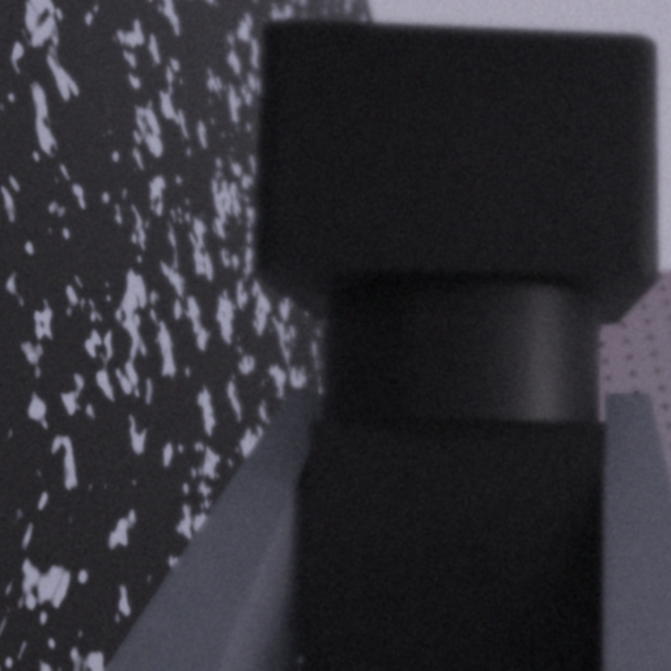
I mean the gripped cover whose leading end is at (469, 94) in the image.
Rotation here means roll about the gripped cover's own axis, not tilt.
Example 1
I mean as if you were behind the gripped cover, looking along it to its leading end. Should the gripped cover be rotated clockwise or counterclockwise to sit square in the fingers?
counterclockwise
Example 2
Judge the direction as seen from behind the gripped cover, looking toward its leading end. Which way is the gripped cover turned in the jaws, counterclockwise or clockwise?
clockwise
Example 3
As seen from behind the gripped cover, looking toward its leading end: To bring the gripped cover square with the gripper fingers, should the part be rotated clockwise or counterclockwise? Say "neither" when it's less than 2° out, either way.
counterclockwise
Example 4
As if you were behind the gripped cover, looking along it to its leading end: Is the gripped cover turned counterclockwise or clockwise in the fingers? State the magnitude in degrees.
clockwise, 6°
